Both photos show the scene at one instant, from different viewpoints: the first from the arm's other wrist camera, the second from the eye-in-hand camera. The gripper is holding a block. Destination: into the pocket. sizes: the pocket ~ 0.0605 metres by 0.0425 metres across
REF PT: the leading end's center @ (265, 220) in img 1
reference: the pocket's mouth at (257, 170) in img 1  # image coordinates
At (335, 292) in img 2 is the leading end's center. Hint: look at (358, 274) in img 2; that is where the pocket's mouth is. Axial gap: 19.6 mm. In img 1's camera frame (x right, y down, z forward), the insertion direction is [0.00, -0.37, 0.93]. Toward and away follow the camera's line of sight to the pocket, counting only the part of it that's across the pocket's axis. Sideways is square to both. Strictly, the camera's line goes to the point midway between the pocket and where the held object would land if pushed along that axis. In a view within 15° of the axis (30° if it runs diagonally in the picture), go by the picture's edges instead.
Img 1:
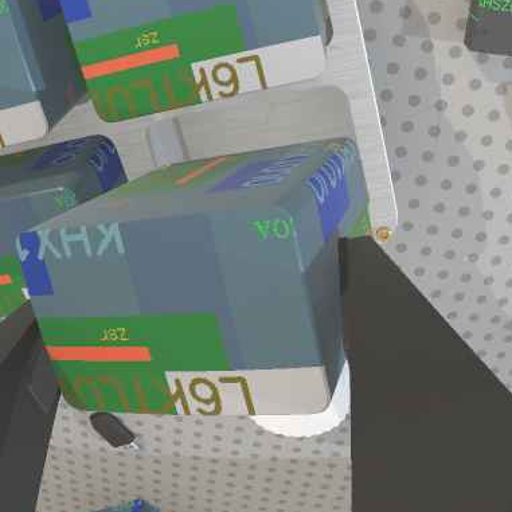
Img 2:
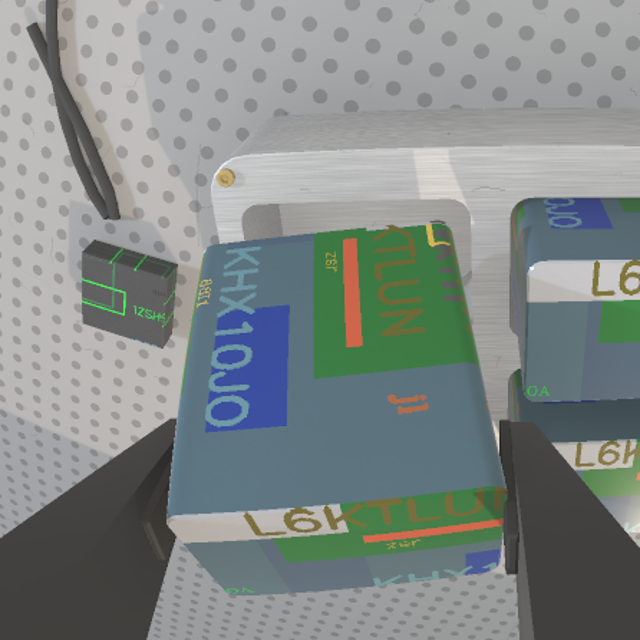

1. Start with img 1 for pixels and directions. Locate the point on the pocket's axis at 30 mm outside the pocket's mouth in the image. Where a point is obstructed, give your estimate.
(246, 222)
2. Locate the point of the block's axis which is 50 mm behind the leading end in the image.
(193, 291)
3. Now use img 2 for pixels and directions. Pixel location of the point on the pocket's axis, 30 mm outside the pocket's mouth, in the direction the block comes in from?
(340, 338)
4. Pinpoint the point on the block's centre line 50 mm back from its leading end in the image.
(342, 478)
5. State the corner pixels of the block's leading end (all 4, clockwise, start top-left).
(202, 246), (449, 219), (451, 331), (241, 353)
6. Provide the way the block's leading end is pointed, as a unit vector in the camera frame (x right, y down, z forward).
[-0.16, -0.69, 0.70]
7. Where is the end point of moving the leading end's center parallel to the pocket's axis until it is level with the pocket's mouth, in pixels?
(347, 254)
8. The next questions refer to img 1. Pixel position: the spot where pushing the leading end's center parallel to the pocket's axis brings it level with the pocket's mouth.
(270, 186)
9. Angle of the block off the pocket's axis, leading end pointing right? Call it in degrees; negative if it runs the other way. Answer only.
14
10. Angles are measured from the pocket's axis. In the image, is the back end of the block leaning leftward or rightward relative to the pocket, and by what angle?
Leftward, 14°
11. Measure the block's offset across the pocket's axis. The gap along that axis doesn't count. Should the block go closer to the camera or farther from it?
Closer
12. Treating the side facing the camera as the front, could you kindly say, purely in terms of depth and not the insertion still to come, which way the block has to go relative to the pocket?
Toward the front
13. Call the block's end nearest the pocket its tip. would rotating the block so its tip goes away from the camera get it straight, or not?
no
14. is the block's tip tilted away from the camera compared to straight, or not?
yes
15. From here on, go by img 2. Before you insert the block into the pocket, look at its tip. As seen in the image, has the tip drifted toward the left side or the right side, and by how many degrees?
The left side, 14 degrees
